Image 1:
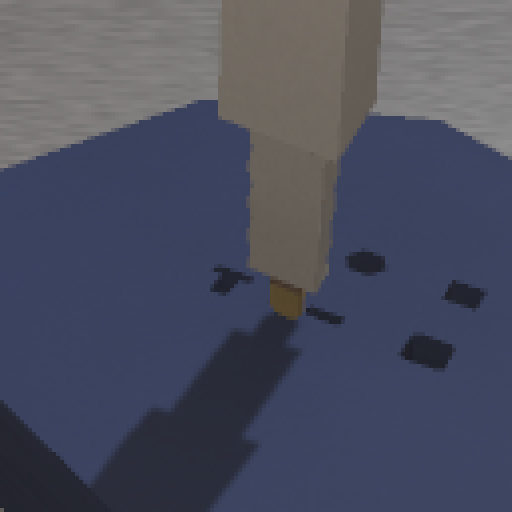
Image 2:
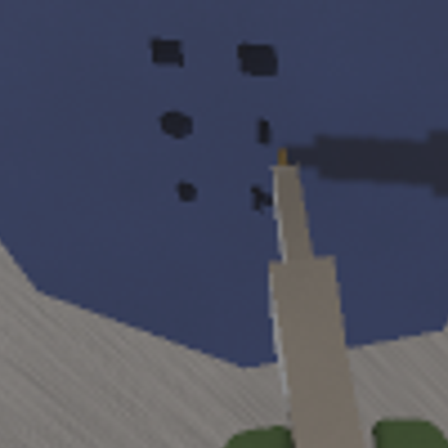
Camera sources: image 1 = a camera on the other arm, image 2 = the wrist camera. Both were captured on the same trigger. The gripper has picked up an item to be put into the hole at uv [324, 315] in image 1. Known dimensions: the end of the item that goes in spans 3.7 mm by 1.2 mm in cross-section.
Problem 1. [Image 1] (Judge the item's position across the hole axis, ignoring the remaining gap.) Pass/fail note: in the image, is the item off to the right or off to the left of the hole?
Off to the left
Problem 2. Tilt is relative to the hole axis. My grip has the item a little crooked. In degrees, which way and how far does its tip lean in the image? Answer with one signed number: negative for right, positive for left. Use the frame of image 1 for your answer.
-2°
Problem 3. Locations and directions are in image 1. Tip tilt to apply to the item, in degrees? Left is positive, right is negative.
+2°
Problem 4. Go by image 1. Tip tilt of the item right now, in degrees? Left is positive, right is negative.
-2°
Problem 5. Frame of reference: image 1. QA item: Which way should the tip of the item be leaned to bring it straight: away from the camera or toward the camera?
The tip should be leaned 18° toward the camera.
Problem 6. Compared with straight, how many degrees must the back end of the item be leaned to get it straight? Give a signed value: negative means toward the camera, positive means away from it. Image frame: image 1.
+18°
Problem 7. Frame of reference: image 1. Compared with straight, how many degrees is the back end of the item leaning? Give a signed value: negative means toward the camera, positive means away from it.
-18°
